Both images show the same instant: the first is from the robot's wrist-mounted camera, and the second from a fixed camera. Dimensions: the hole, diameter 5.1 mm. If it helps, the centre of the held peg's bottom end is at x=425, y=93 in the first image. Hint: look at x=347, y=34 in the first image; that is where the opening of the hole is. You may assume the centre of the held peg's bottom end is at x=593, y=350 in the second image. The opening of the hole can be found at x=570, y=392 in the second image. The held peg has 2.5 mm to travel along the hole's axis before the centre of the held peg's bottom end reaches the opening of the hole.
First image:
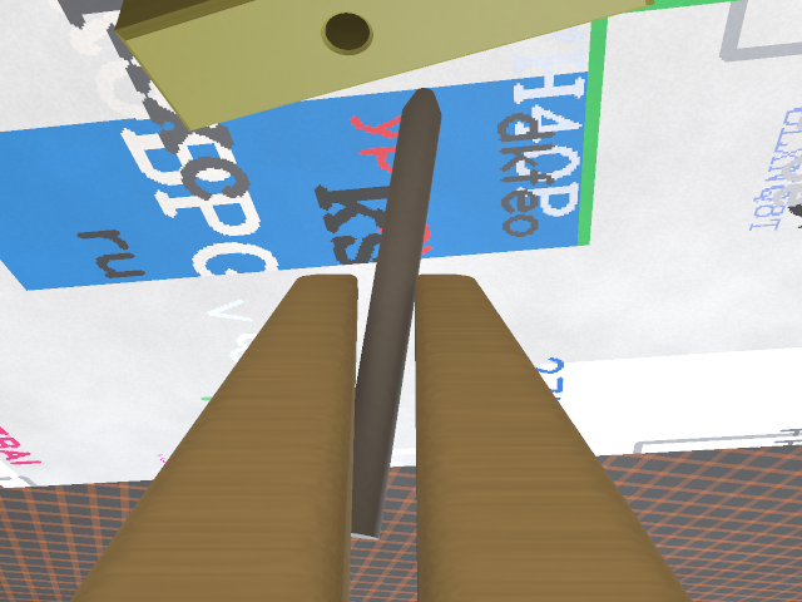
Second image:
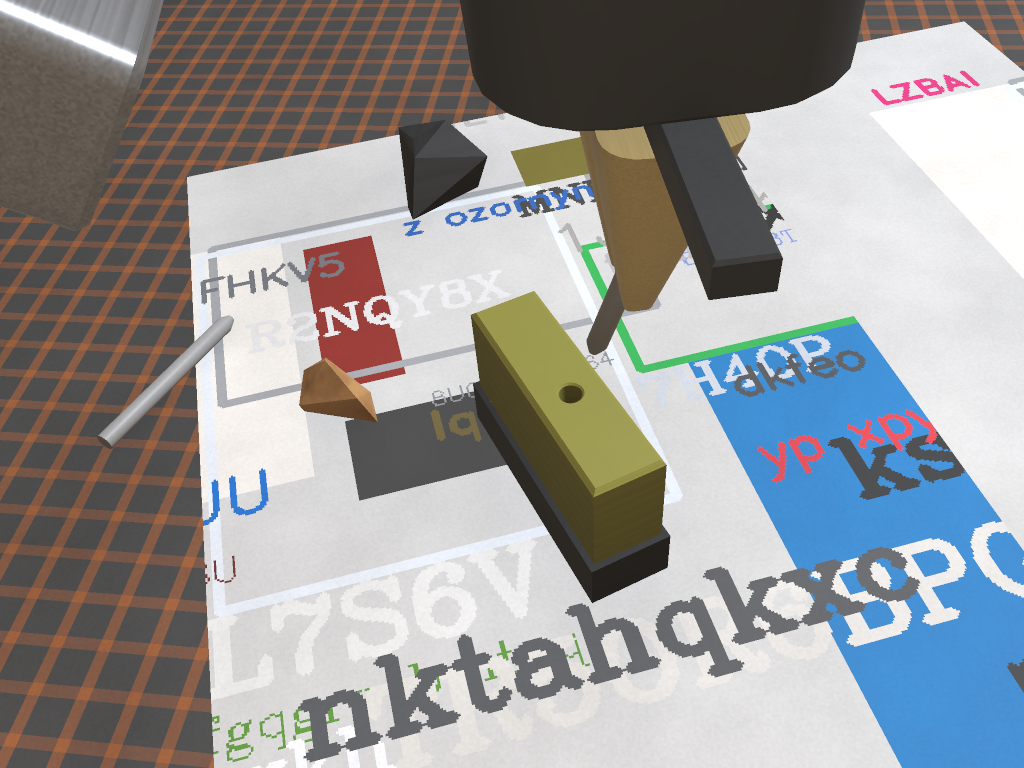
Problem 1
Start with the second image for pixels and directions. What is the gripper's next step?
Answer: Swing the held peg's tail end 16° left and 6° to the far side, pivoting on its tip. Move the held peg 0.5 cm left and 1.0 cm to the near side. Then push it straight in.
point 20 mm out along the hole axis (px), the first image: x=339, y=161
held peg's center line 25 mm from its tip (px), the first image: x=394, y=288
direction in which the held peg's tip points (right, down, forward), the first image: [0.14, -0.93, 0.34]
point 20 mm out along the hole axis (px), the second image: x=567, y=325
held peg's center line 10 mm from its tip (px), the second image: x=606, y=322
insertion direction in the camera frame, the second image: [0.07, 0.67, 0.74]
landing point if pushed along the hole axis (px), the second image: x=593, y=358
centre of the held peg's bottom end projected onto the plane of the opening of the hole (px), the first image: x=424, y=79

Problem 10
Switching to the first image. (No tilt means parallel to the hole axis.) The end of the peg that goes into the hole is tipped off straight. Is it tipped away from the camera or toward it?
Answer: toward

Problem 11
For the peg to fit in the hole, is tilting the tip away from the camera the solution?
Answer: Yes
